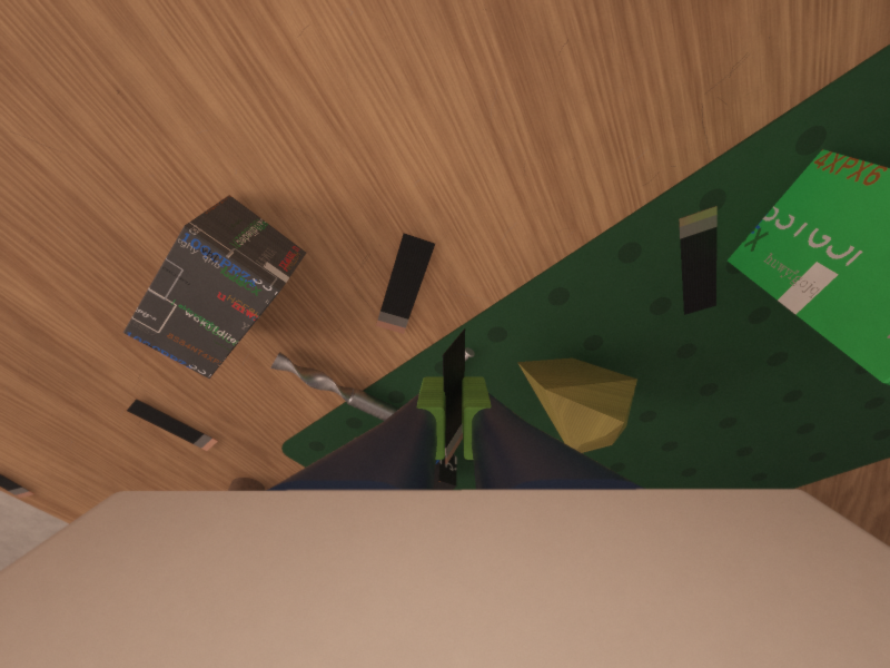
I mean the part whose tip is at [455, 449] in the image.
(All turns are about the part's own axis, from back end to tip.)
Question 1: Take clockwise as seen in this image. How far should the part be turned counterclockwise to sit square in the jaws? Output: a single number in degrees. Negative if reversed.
27

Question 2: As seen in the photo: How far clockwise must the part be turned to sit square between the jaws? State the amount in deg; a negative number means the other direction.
-27
